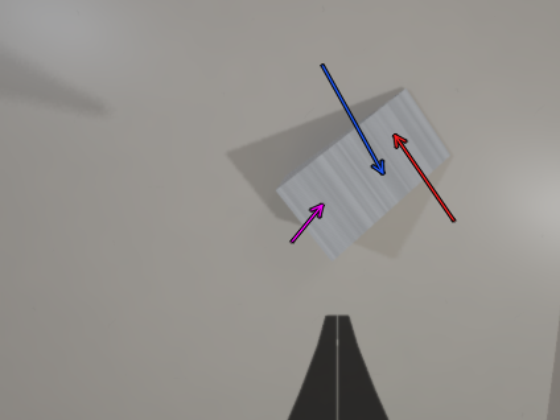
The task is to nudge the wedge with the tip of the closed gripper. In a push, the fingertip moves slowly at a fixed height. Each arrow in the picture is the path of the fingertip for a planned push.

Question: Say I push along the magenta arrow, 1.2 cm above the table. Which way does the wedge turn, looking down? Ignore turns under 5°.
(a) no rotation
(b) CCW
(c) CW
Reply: a
